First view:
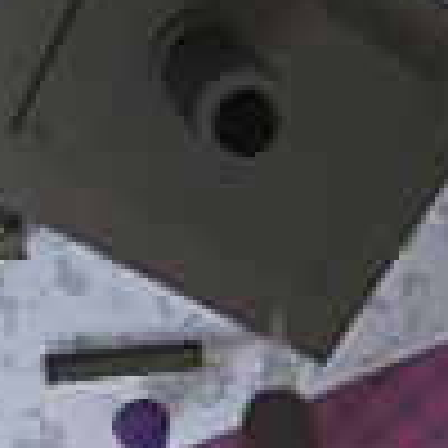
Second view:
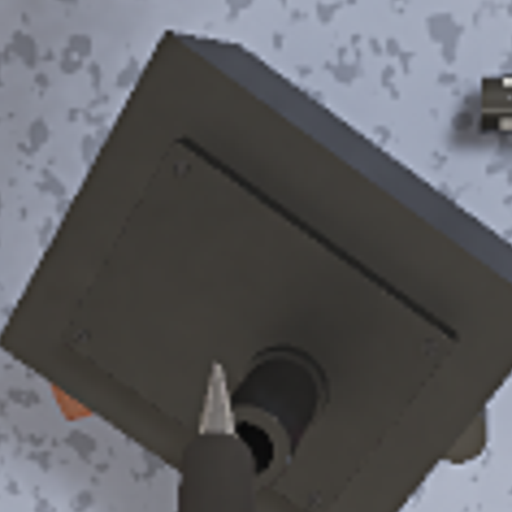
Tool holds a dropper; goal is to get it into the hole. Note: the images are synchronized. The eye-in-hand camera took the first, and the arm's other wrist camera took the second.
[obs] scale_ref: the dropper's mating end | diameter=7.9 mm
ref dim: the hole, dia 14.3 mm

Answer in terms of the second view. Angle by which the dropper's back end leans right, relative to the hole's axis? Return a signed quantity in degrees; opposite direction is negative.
13

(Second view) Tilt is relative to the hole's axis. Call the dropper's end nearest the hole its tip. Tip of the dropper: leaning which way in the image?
Left

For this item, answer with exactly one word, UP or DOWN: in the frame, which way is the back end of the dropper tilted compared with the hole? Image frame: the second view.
DOWN

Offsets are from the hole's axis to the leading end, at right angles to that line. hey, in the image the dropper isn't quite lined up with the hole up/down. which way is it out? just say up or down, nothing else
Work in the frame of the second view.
up

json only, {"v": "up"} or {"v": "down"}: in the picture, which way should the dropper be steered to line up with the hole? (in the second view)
{"v": "down"}
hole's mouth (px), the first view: (246, 123)
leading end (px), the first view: (278, 316)
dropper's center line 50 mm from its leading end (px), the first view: (278, 422)
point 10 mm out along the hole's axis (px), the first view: (256, 136)
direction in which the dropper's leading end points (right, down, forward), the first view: [-0.04, -0.47, 0.88]
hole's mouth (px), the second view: (245, 449)
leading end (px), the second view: (217, 366)
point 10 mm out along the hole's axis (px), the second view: (236, 462)
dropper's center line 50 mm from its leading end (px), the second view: (217, 466)
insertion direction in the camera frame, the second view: [0.19, -0.38, 0.90]
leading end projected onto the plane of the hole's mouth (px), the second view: (250, 331)
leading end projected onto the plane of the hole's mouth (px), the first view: (244, 256)

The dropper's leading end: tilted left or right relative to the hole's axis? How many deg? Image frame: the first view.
right, 13 degrees

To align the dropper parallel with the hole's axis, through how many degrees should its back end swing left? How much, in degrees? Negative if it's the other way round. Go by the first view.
-13
